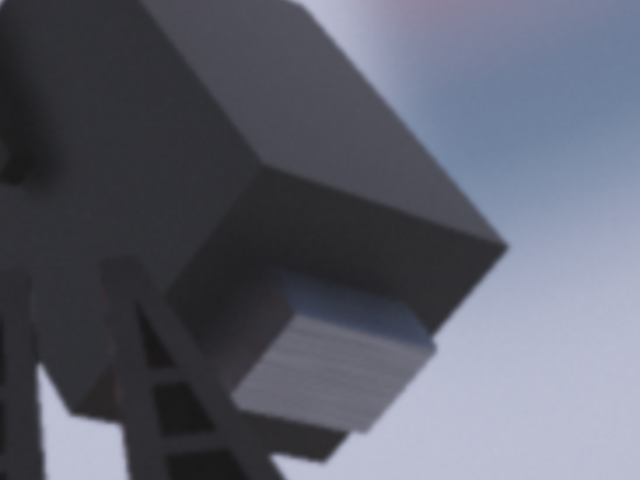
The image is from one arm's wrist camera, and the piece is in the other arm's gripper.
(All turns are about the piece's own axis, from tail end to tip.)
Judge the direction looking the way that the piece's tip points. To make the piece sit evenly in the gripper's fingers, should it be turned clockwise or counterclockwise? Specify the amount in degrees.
Clockwise, 8°
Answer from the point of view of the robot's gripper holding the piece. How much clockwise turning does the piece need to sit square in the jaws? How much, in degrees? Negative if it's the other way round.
+8
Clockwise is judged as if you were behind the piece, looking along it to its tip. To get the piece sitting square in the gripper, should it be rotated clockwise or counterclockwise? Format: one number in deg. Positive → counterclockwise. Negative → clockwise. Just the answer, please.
-8
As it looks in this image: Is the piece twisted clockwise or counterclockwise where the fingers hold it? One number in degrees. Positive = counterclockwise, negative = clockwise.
-8
